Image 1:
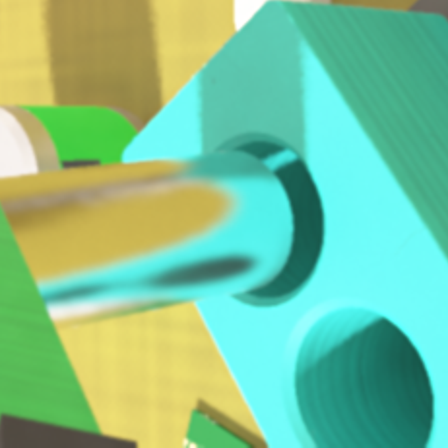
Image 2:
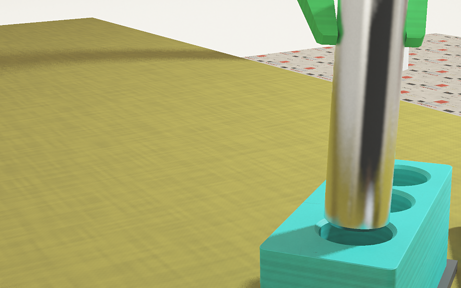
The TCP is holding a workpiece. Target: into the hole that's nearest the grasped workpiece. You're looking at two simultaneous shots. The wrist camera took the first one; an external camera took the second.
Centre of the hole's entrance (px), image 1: x=255, y=219
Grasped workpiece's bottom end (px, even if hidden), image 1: x=242, y=218
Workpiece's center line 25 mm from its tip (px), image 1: x=144, y=234
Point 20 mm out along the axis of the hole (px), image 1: x=177, y=223
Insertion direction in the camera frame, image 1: [0.79, 0.07, 0.62]
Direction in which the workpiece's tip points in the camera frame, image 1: [0.77, 0.00, 0.63]
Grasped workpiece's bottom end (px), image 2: x=356, y=222
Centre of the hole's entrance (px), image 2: x=355, y=229
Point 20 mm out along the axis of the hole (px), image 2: x=356, y=179
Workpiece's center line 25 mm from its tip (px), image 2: x=360, y=158
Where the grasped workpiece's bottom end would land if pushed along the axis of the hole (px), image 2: x=355, y=229
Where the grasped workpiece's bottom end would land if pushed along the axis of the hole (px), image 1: x=253, y=218
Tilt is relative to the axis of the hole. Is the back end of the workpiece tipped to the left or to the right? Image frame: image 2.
right
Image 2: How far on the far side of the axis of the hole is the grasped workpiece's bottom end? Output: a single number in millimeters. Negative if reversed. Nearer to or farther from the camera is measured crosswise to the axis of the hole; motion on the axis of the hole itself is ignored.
0
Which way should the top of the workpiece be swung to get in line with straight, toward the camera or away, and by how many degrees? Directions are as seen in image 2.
Toward the camera, 3.2°
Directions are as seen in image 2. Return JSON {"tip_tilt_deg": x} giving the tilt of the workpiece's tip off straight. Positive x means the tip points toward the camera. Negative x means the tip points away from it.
{"tip_tilt_deg": 3.2}
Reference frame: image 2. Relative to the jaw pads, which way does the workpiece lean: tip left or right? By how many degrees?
0.0°
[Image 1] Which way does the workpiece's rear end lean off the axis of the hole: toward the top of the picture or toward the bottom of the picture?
Down
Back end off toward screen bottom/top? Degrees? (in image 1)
Toward screen bottom, 4.2°
